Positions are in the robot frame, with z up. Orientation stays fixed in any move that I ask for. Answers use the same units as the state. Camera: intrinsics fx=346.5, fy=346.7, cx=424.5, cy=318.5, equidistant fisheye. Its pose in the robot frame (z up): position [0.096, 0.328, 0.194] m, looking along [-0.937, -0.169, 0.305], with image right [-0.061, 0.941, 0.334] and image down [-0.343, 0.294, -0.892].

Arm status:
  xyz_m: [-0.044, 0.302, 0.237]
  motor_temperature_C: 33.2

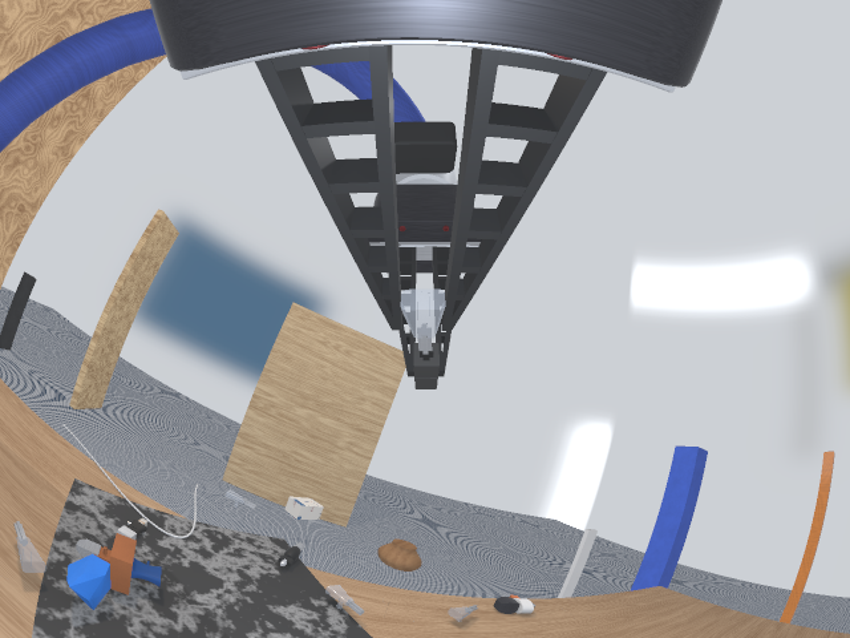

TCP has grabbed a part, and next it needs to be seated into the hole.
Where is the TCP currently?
[-0.044, 0.302, 0.237]
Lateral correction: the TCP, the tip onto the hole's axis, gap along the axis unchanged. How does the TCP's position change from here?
[0.000, 0.000, 0.001]
